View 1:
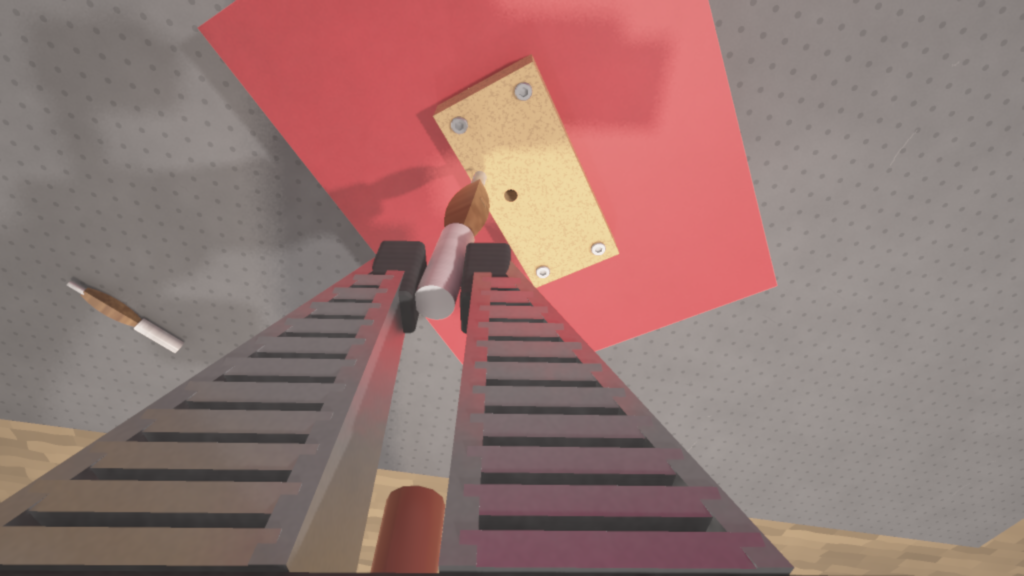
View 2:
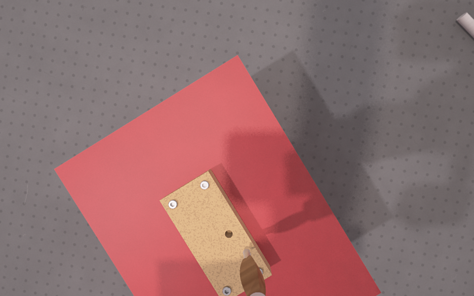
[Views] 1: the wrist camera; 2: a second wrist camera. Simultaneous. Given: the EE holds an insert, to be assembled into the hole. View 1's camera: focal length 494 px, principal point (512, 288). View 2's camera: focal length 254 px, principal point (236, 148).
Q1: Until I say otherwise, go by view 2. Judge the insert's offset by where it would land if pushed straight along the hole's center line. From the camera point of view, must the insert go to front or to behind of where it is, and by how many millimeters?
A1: To front, 7.4 mm
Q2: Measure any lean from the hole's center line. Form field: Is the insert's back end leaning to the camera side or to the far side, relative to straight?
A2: The back end leans 2° to the far side.
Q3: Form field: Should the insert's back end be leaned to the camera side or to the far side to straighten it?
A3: The back end should be leaned 2° to the camera side.
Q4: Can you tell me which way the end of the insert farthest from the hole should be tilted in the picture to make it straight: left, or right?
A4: Left
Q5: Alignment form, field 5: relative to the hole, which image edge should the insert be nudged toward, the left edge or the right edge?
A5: Left edge
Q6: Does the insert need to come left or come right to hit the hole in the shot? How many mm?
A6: Left, 9.8 mm
